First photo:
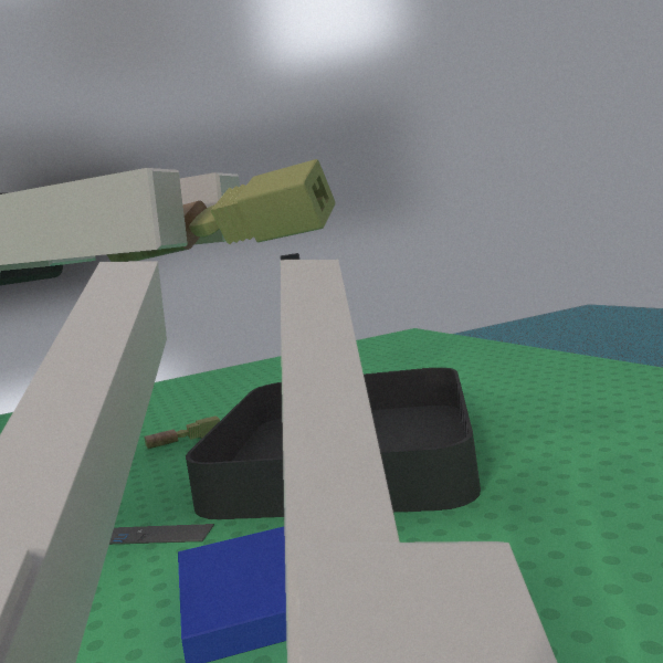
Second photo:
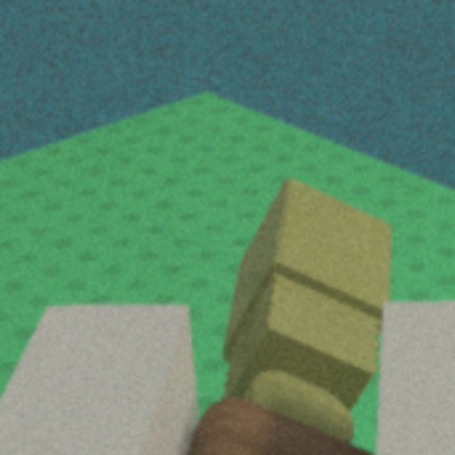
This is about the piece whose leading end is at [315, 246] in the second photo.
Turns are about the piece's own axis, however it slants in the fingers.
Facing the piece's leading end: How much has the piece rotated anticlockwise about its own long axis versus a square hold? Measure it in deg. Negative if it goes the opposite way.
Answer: +29
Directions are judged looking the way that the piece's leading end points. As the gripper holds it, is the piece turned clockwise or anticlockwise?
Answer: Clockwise
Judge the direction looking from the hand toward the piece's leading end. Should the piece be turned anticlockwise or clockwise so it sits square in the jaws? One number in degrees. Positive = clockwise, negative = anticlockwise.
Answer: -29
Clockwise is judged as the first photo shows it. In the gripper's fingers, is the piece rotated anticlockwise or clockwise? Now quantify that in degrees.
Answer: Anticlockwise, 29°
